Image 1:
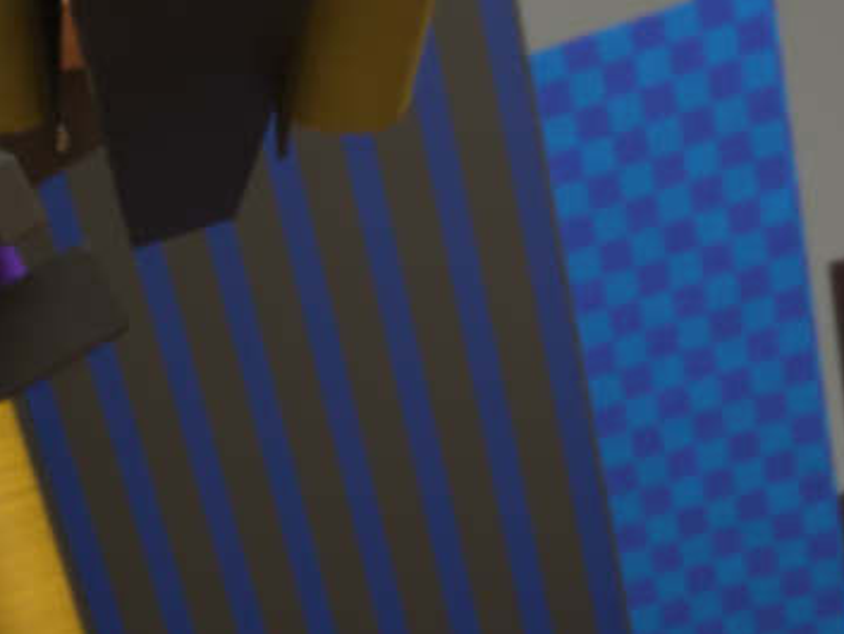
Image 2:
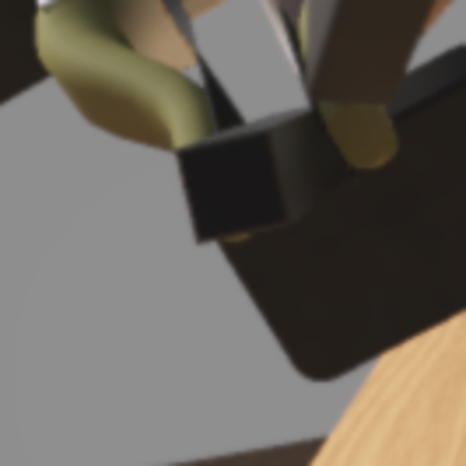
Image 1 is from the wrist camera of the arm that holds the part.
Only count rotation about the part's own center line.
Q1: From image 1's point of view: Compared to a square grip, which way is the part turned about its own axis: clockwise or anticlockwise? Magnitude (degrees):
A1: anticlockwise, 16 degrees

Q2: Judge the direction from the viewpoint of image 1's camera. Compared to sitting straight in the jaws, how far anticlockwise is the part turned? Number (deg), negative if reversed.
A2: 16

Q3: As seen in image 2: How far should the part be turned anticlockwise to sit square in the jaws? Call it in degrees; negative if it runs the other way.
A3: 16

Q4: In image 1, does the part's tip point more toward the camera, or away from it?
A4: away

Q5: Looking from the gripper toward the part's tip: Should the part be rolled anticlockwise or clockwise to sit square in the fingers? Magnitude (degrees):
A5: clockwise, 16 degrees
